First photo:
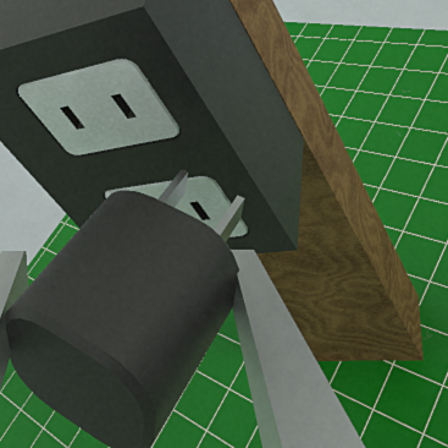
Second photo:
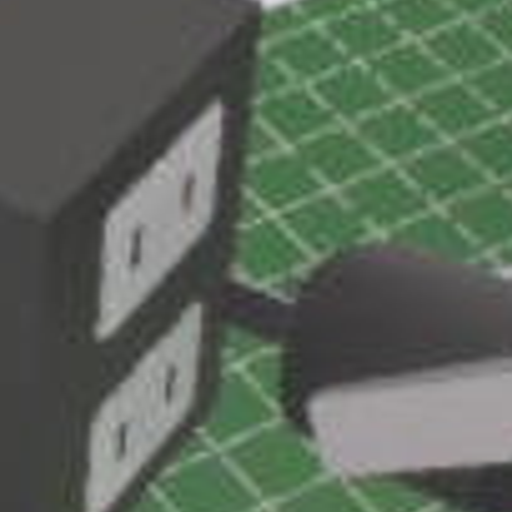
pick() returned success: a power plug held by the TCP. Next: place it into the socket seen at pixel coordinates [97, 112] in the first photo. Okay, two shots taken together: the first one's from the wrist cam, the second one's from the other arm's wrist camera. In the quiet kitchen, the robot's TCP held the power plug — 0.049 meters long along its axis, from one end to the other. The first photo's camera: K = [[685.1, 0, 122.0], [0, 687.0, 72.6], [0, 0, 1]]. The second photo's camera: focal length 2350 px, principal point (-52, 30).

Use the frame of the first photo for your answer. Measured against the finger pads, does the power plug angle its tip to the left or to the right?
right
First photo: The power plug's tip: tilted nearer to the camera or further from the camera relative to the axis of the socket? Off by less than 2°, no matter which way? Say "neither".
further
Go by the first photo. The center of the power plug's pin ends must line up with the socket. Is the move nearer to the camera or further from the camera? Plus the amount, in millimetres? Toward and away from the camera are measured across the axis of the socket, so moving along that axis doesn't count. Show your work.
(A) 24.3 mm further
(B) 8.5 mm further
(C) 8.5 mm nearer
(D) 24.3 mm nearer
The first photo: tip at (211, 193), socket at (97, 112)
The second photo: tip at (253, 293), socket at (162, 220)
Let g be the gap along the axis, d the offset away from the first photo's camera, and s the offset to the right in the first photo
s ≈ 26.6 mm
In the first photo it looks 8.1 mm out along the axis: 0.77 g + 0.63 d - 0.08 s = 8.1
In the second photo it looks 3.9 mm across the axis (down is positive): 0.99 d - 0.17 s = 3.9
Solving: g = 6.3 mm, d = 8.5 mm
=> C
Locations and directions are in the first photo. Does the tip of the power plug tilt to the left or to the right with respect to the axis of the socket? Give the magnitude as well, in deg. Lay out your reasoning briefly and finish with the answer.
Tip at (211, 193)
30 mm back along its center line: (134, 299)
If it were straight, that would be at (188, 332)
The difference has a component of 60.5 px to the left
At about 5.76 px/mm, that's 60.5 / 5.76 = 10.5 mm
Its rear end leans asin(10.5 / 30) = 20° that way, so its tip points to the right
=> right, 20°
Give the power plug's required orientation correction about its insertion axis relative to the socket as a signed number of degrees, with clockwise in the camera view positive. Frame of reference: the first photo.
-28°
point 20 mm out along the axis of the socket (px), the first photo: (70, 191)
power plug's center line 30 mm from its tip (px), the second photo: (426, 367)
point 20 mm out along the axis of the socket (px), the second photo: (302, 284)
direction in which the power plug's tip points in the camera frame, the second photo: [-0.63, -0.23, 0.74]
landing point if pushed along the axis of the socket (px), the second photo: (213, 274)
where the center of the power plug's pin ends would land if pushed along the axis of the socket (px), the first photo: (215, 169)
